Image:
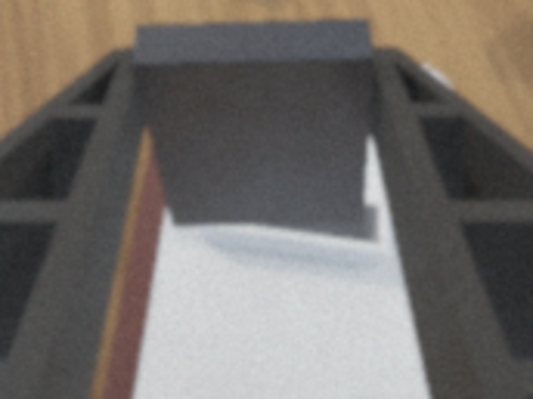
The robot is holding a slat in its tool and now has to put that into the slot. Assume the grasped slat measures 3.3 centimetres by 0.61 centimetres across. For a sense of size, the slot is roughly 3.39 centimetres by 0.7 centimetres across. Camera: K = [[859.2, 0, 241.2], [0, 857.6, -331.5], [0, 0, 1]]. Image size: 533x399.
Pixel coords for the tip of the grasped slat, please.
(267, 206)

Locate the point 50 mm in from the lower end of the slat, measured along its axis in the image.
(253, 52)

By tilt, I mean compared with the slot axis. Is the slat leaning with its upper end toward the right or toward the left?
Its upper end is leaning toward the left.

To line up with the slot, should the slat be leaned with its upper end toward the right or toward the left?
Its upper end should be leaned toward the right.

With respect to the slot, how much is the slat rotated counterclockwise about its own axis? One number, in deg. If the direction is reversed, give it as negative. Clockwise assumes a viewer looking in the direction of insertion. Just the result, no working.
6

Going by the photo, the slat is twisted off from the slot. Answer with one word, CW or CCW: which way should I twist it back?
CW

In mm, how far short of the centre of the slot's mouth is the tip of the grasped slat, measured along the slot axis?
25.6 mm

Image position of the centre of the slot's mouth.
(295, 212)

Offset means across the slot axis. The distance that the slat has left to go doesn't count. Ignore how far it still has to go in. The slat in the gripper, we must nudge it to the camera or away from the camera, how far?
Away from the camera, 10.3 mm.

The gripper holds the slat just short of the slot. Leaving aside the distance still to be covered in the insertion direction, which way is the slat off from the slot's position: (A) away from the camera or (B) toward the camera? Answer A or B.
B

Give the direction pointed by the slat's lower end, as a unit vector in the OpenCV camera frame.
[0.06, 0.80, 0.59]

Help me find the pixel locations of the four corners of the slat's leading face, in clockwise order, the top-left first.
(174, 189), (360, 185), (364, 223), (172, 227)

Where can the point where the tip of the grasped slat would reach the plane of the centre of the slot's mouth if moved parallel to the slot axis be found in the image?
(259, 262)

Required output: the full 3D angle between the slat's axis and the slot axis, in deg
6°
